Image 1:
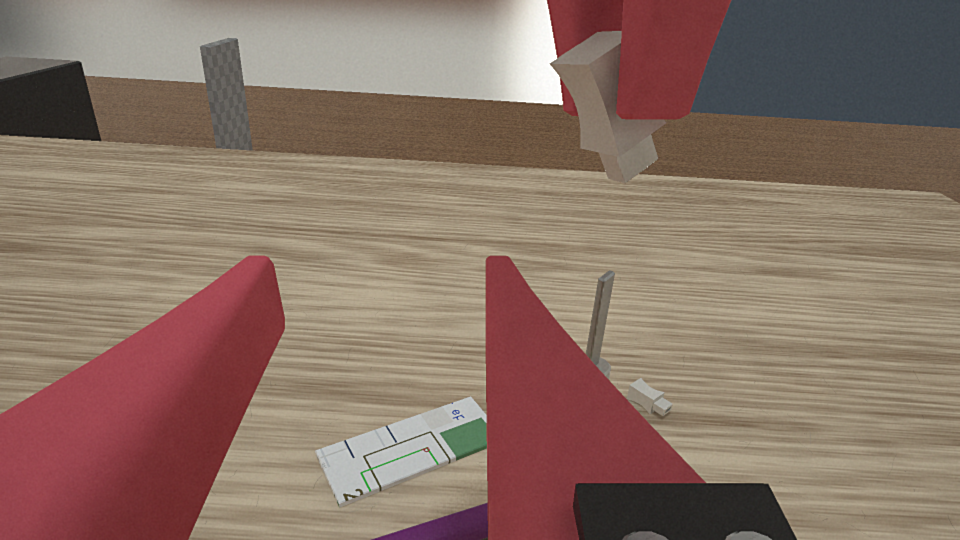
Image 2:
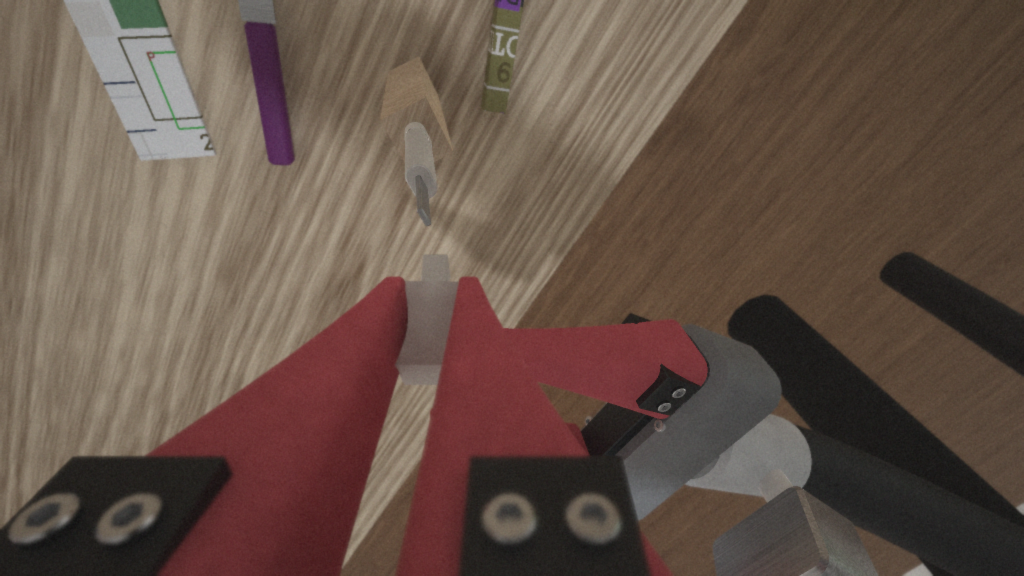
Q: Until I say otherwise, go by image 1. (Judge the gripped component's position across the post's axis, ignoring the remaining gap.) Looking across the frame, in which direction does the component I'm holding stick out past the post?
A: To the right.

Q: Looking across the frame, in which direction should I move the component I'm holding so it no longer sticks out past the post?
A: To the left.

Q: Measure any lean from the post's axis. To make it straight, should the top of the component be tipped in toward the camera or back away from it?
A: It should be tipped 14 degrees back away from the camera.

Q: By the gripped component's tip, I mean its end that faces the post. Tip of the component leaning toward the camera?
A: No

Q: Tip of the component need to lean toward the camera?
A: Yes

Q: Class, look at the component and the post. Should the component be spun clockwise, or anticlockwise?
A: anticlockwise

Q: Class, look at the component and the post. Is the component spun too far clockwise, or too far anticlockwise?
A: clockwise

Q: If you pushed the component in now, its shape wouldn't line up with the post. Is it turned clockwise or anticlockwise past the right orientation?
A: It's turned clockwise past it.

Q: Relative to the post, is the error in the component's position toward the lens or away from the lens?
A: Toward the lens

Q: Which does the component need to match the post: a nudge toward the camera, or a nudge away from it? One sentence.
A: It needs a nudge away from the camera.

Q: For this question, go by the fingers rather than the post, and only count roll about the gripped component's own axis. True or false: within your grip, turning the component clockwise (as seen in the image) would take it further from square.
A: True

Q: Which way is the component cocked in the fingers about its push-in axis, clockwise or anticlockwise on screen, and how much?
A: clockwise, 3°

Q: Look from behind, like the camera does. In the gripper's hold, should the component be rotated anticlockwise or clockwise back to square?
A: It should be rotated anticlockwise by 3 degrees.

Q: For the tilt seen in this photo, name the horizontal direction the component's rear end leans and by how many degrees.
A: Left, 24°
